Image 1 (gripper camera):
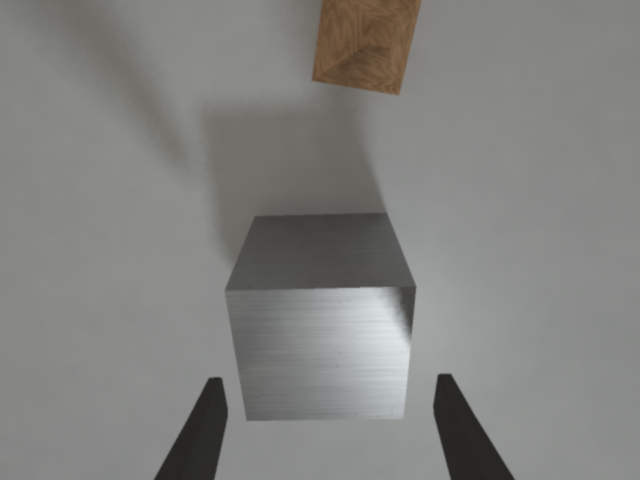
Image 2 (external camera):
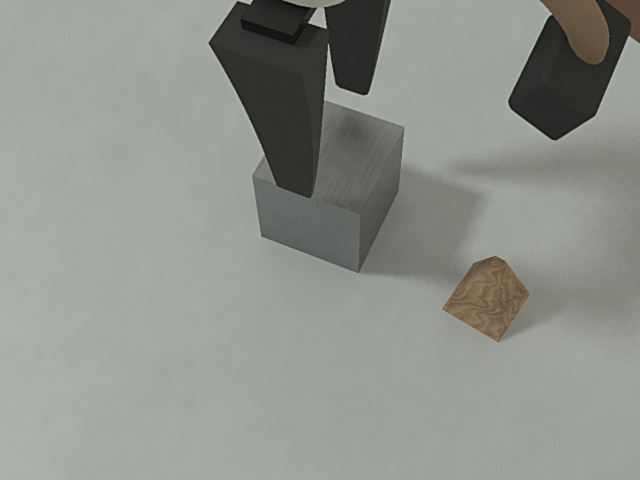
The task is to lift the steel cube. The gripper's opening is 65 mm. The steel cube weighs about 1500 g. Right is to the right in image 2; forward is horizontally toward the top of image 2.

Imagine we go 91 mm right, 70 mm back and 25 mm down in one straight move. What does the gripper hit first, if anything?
Nothing
